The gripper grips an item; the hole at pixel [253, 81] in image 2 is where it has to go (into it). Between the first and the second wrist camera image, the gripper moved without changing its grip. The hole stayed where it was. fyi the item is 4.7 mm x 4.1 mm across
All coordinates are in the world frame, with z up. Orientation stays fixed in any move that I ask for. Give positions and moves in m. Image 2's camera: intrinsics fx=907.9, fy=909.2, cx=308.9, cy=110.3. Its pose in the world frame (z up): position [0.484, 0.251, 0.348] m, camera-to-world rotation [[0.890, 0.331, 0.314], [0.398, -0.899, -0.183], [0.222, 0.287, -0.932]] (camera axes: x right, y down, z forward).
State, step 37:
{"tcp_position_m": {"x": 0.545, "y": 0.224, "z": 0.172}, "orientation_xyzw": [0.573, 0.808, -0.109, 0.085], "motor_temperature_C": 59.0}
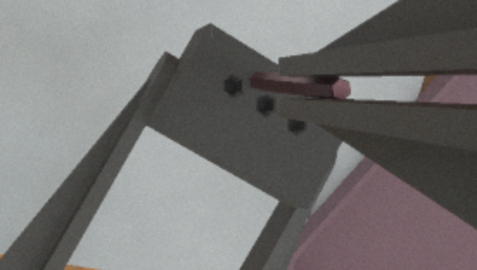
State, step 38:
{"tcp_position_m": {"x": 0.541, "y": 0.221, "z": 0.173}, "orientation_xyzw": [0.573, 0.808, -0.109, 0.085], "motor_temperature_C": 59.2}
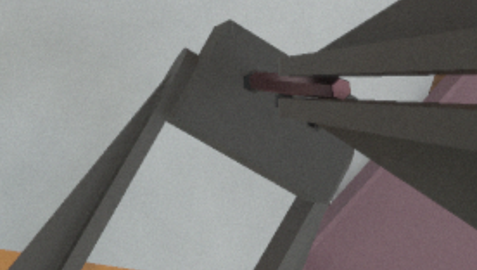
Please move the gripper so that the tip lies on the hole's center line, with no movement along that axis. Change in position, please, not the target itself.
{"x": 0.000, "y": 0.000, "z": 0.000}
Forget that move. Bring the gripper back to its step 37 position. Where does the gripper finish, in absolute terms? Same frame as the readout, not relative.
{"x": 0.545, "y": 0.224, "z": 0.172}
